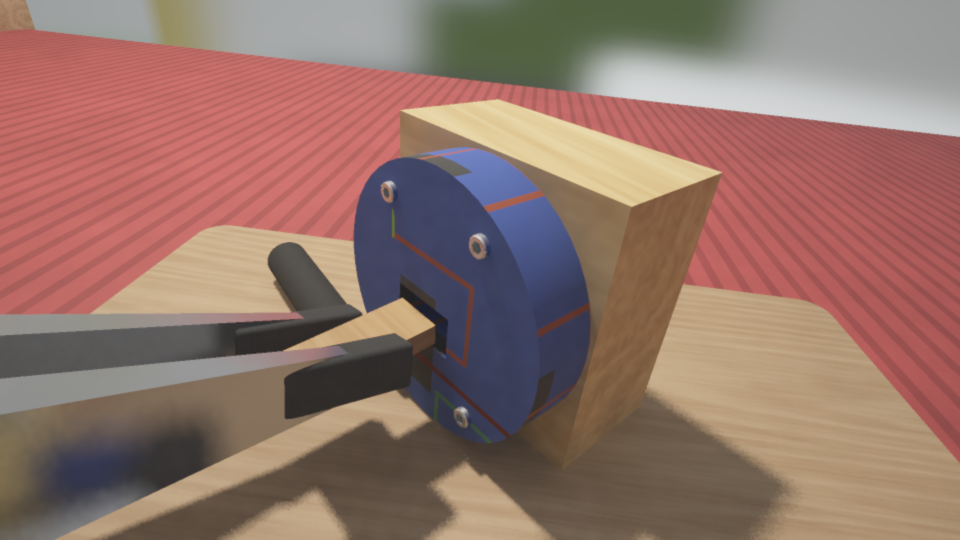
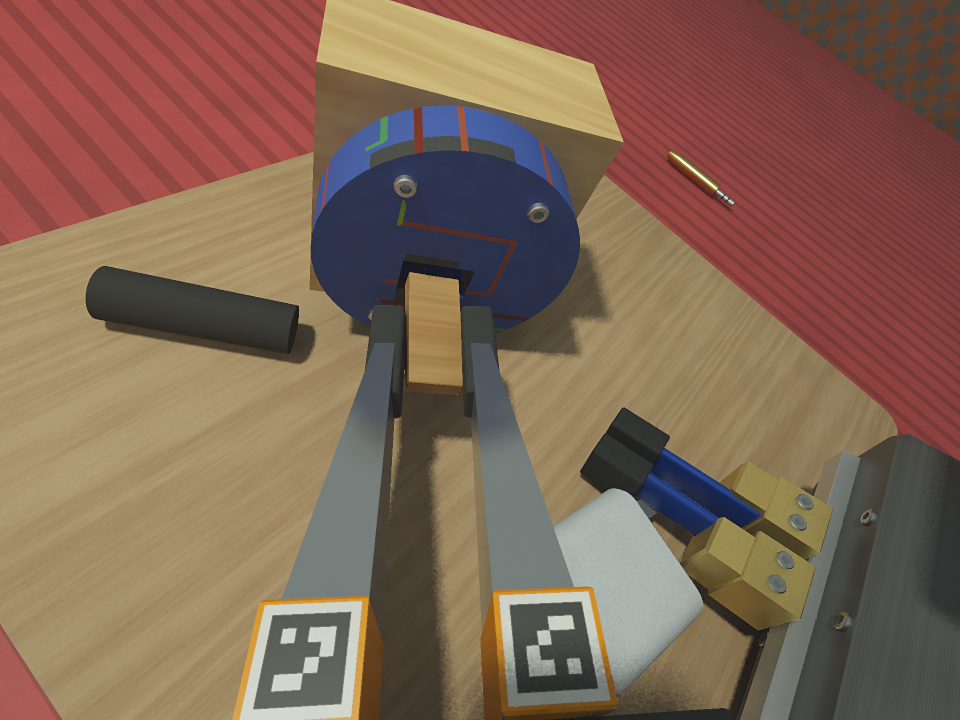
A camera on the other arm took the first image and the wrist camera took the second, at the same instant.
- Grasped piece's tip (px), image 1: (419, 319)
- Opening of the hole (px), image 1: (422, 319)
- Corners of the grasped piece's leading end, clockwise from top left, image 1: (403, 297), (436, 325), (435, 342), (403, 314)
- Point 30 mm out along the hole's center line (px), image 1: (323, 361)
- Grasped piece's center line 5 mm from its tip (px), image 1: (404, 326)
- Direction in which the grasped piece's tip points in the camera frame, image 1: [0.74, -0.34, 0.57]
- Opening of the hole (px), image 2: (434, 280)
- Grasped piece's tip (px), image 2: (431, 281)
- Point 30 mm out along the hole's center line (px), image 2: (438, 361)
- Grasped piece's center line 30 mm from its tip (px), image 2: (433, 366)
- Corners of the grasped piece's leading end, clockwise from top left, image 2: (409, 271), (458, 279), (452, 291), (405, 284)
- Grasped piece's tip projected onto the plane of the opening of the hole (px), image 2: (431, 280)
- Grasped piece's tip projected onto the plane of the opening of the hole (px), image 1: (420, 319)
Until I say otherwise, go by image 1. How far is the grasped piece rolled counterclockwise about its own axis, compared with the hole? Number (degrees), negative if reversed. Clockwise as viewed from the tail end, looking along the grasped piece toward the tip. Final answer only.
-1
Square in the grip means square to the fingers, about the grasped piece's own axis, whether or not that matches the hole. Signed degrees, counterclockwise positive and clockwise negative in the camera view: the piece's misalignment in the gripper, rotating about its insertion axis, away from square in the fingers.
-14°
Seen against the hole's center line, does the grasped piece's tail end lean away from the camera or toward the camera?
Away
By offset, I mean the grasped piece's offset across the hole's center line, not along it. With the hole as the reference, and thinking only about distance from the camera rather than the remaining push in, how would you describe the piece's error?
Further from the camera than the target
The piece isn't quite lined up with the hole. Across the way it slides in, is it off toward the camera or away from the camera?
away
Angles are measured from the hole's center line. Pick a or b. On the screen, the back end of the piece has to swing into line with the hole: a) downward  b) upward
b
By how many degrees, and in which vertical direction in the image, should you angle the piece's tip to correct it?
3° down
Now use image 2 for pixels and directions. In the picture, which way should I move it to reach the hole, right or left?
right
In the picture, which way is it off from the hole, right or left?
left
